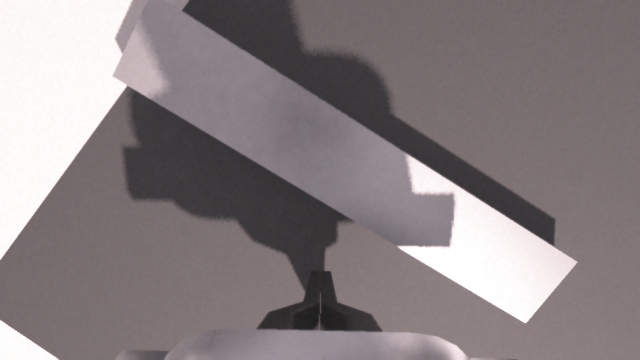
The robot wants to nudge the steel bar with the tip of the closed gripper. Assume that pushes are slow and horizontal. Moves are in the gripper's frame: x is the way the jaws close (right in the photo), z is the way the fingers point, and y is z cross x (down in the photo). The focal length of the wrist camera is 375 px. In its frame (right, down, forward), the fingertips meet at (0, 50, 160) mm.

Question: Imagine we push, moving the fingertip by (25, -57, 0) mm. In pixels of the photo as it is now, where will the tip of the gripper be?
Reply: (385, 165)

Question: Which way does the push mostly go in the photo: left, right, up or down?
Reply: up

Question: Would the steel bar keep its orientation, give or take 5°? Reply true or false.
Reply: false

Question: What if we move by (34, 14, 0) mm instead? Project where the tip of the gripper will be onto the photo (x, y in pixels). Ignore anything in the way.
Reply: (397, 327)
